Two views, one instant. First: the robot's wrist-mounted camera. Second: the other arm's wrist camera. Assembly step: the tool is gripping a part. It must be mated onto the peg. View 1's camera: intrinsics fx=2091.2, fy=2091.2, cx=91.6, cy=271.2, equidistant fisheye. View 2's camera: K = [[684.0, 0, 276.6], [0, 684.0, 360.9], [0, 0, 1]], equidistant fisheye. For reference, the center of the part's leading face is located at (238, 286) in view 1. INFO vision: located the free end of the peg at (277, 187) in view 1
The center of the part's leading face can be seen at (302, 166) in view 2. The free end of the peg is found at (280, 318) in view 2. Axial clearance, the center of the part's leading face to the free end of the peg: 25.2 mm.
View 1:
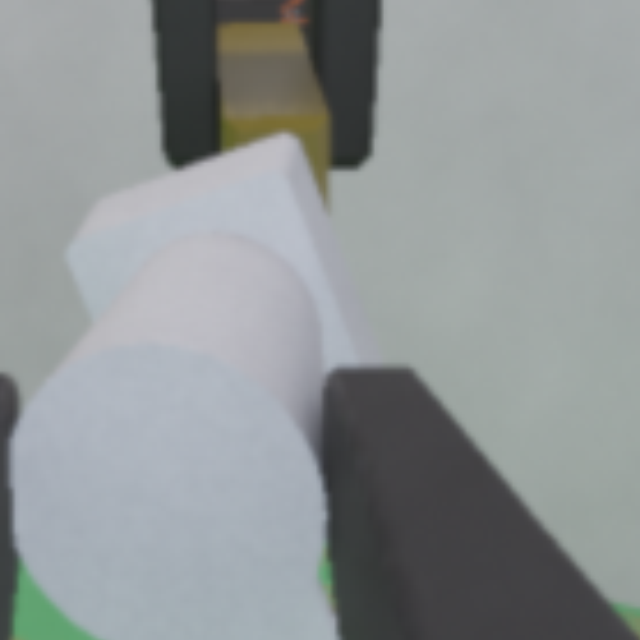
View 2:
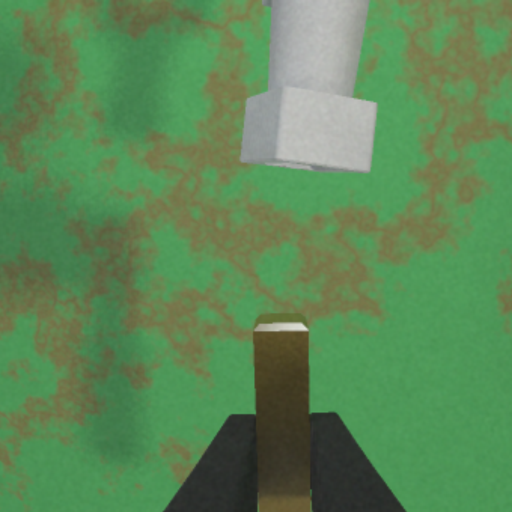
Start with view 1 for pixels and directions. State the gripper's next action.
Tilt the part's tail end 7 deg to the right, pivoting on its leading end. Roll it 21 deg clockwise, as seen from its tail end. Shift the part 4.1 mm to the right and 1.0 mm toward the top of the picture. Then slide it straight on.
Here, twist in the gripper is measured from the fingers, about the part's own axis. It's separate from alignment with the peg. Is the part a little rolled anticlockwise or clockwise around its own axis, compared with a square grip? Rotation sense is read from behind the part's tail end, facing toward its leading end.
anticlockwise
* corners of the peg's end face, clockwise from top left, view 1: (237, 131), (317, 130), (317, 242), (238, 244)
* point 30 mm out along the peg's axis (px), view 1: (299, 293)
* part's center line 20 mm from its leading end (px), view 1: (208, 377)
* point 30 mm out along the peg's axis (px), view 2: (276, 138)
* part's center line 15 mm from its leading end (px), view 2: (311, 78)
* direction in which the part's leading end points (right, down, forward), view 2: [-0.11, 0.97, 0.23]
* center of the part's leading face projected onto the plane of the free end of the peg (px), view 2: (305, 316)
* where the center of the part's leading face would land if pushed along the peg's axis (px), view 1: (229, 198)
